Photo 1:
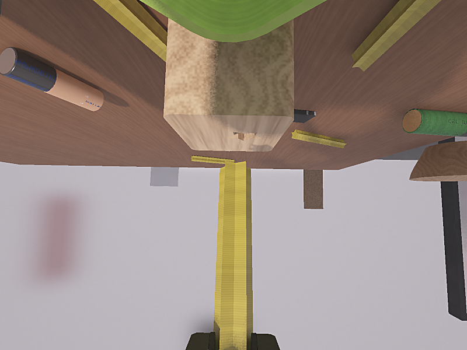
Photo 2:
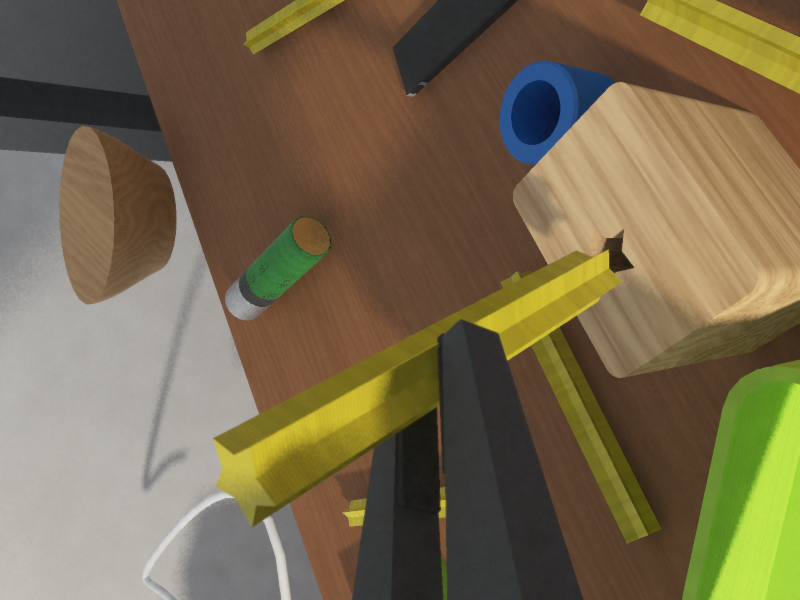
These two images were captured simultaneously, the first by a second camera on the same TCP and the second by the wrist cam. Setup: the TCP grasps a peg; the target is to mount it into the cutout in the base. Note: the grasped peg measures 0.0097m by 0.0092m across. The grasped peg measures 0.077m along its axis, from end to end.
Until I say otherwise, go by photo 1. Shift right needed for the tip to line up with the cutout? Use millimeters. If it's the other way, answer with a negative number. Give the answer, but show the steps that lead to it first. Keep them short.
Tip at x=235, y=166, cutout at x=244, y=136
Gap along the axis ≈ 10.8 mm
Pushed straight in, it lands at x=236, y=132
Its miss has a component of 8.4 px left
Scale that way ≈ 3.14 px/mm
Offset = 8.4 / 3.14 = 2.7 mm
Answer: 2.7

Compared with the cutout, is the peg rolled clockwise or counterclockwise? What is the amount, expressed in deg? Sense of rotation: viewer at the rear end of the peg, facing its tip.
0°

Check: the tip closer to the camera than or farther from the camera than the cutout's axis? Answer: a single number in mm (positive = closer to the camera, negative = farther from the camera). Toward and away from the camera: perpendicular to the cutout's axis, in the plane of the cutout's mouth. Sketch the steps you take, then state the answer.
Photo 1: tip at x=235, y=166, cutout at x=244, y=136
Photo 2: tip at x=595, y=273, cutout at x=606, y=256
Let g be the gap along the axis, d the offset away from photo 1's camera, and s the offset to the right in photo 1
s ≈ -2.7 mm
In photo 1 it looks 9.2 mm out along the axis: 0.97 g + 0.25 d = 9.2
In photo 2 it looks 2.7 mm across the axis (down is positive): -0.81 d + 0.58 s = 2.7
Solving: g = 10.8 mm, d = -5.3 mm
Answer: 5.3

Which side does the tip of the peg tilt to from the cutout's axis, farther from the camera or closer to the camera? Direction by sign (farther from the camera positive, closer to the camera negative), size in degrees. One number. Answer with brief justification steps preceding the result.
If it were straight, the peg would be seen about 83° from end-on
It's seen about 66° from end-on
Its rear end leans 83 - 66 = 17° closer to the camera, so its tip points farther from the camera
Answer: 17

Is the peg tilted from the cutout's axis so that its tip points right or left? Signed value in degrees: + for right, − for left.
-1
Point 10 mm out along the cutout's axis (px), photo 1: x=243, y=166
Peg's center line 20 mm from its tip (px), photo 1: x=234, y=233
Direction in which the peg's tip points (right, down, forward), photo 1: [0.02, -0.93, 0.37]
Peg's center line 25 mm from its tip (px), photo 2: x=519, y=317
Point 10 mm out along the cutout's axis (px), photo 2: x=573, y=257
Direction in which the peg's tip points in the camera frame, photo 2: [0.64, -0.29, 0.72]
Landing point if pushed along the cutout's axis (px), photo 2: x=631, y=271

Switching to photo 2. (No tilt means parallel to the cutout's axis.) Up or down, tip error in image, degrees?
Up 14°

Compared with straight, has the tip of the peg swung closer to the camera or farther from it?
farther
